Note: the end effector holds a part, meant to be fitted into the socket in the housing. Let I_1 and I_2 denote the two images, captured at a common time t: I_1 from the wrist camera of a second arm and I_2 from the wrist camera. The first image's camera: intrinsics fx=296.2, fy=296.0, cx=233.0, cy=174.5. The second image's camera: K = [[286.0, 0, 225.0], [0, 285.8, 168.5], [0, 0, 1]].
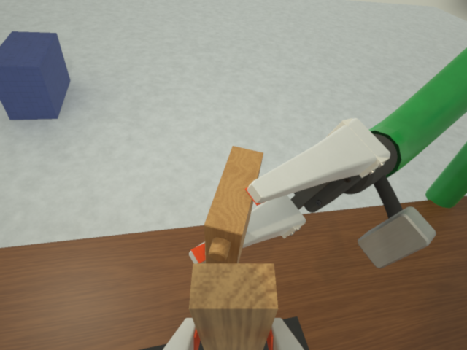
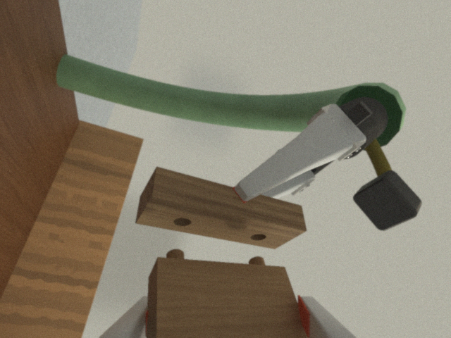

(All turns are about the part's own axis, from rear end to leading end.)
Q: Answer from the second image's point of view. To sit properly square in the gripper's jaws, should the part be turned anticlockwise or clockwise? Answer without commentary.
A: anticlockwise

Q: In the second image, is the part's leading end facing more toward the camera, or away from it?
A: away
